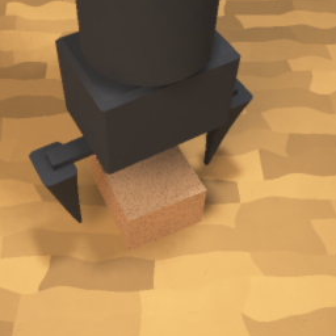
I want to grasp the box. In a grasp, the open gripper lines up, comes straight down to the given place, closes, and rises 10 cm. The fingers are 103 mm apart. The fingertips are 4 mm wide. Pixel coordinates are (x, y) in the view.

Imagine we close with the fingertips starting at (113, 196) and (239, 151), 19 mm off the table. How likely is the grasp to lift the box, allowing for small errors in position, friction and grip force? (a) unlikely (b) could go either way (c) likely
a
